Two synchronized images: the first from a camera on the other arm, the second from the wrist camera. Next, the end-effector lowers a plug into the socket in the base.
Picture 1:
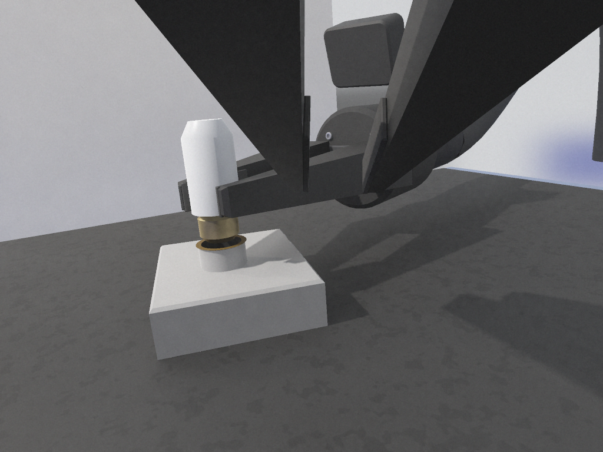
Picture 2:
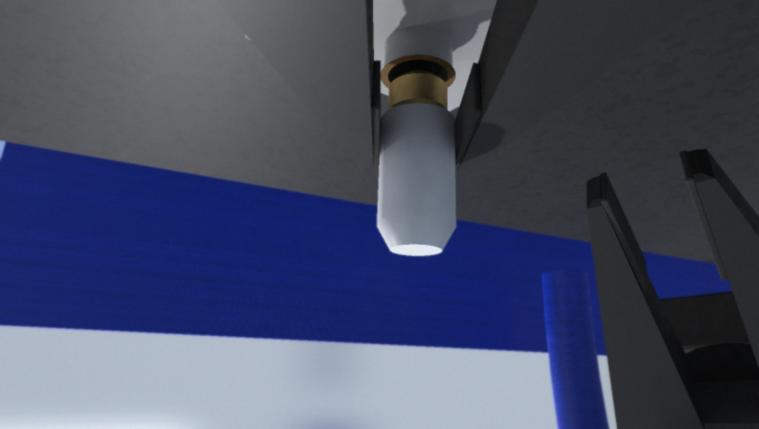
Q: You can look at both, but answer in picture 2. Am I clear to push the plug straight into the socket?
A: Yes. It's lined up and straight, so slide it straight in.
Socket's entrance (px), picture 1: [221, 242]
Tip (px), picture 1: [220, 238]
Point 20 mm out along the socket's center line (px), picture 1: [215, 200]
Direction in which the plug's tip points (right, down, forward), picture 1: [0.07, 0.96, 0.28]
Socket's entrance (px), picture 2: [417, 76]
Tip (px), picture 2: [418, 81]
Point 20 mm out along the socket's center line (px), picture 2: [417, 134]
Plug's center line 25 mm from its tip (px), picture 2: [417, 154]
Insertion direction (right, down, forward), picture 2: [0.04, -0.96, 0.29]
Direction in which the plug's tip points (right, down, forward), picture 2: [0.04, -0.96, 0.29]
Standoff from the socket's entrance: 1.6 mm
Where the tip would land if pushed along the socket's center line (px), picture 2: [418, 77]
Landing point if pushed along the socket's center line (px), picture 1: [221, 242]
